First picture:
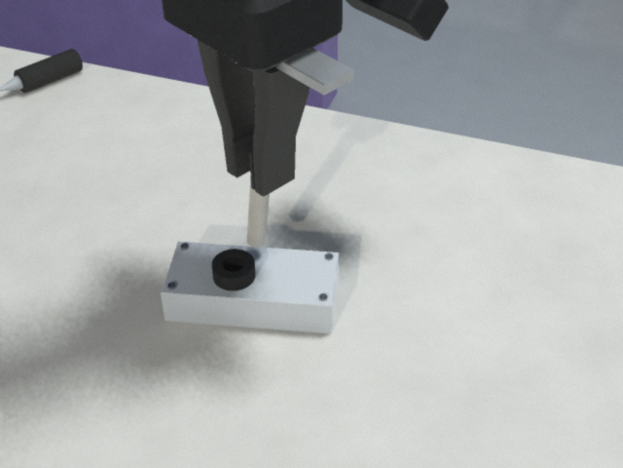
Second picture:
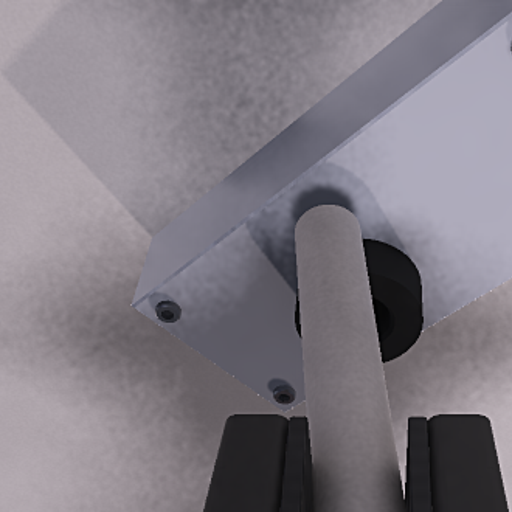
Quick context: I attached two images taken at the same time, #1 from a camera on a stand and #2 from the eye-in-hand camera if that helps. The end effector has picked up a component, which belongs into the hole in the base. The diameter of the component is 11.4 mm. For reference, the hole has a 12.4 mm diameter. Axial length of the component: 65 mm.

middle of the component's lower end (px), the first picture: [256, 240]
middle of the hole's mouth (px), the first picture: [233, 263]
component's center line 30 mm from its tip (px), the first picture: [258, 203]
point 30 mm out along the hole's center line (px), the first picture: [229, 224]
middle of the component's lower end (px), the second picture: [327, 232]
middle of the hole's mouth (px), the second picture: [359, 321]
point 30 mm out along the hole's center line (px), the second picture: [356, 443]
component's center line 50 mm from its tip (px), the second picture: [353, 455]
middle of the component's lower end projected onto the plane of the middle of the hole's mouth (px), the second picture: [327, 229]
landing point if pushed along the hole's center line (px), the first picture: [256, 241]

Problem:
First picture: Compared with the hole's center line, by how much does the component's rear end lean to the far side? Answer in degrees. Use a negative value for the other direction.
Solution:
-4.0

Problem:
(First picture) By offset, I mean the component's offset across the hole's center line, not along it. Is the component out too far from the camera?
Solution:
Yes

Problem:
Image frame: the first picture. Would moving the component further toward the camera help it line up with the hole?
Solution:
Yes

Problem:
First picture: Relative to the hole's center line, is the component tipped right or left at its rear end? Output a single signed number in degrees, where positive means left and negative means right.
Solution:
-5.3

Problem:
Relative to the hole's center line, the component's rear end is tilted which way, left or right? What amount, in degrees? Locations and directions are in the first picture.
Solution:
right, 5.3 degrees
